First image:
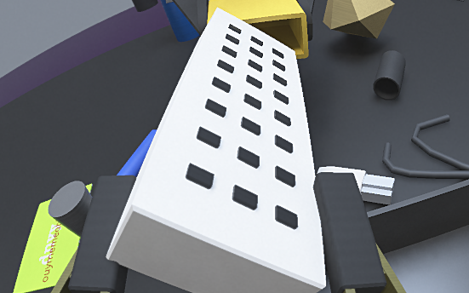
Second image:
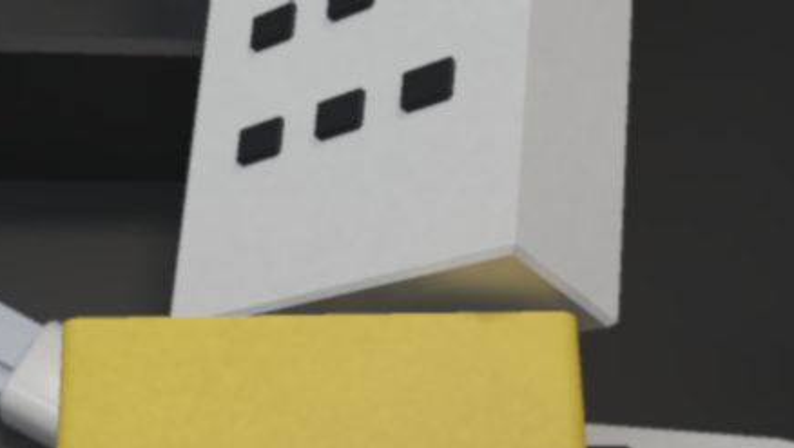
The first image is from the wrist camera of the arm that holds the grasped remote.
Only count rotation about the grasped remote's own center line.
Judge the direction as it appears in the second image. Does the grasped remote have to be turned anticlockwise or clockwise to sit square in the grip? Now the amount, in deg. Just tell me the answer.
clockwise, 30 degrees
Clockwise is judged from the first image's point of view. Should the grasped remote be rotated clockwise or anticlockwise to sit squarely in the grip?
anticlockwise
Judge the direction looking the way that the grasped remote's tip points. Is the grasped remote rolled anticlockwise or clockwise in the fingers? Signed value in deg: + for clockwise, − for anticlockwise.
+30
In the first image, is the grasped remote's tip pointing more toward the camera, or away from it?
away
